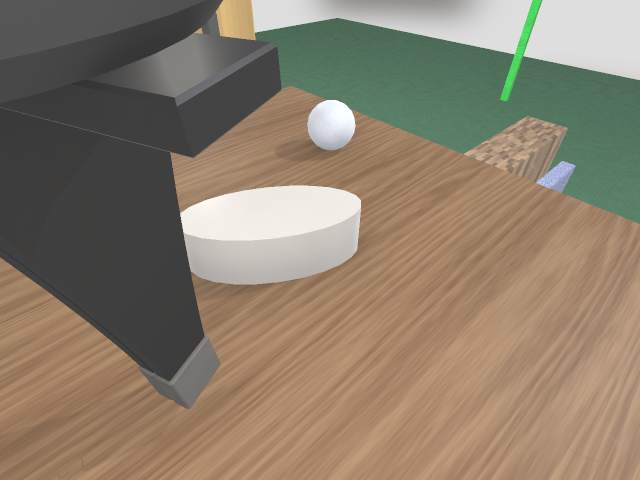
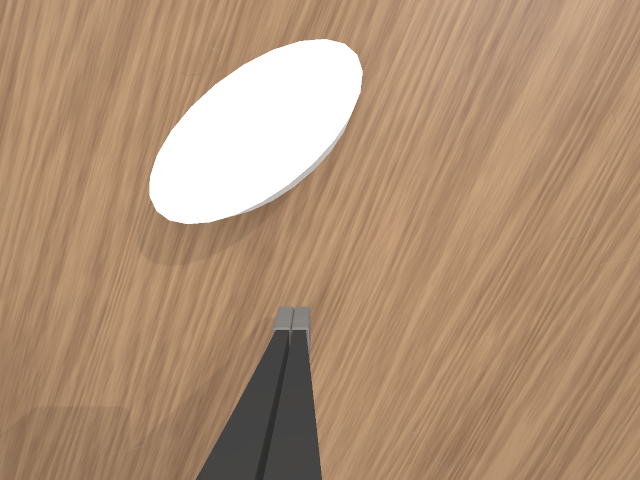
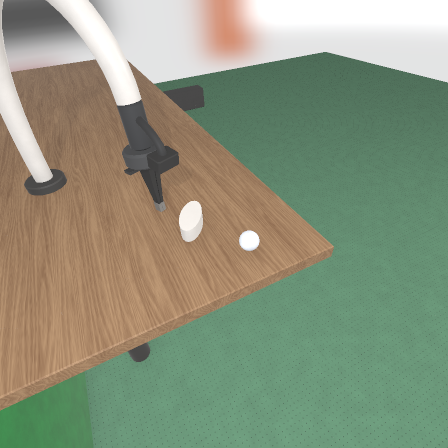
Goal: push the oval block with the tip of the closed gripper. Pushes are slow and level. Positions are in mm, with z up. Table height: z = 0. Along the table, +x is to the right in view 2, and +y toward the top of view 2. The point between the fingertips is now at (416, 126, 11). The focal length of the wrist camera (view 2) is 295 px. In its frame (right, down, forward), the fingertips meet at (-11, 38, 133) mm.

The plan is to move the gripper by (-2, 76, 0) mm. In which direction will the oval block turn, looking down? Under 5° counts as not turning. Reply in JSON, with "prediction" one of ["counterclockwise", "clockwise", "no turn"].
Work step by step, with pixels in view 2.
The push goes from (294, 324) to (288, 150).
In view 2, it goes mostly up.
The center of mass is at (260, 142).
The push's line passes right of the center of mass.
Pushing up, right of the center of mass, turns it counterclockwise.
Answer: {"prediction": "counterclockwise"}
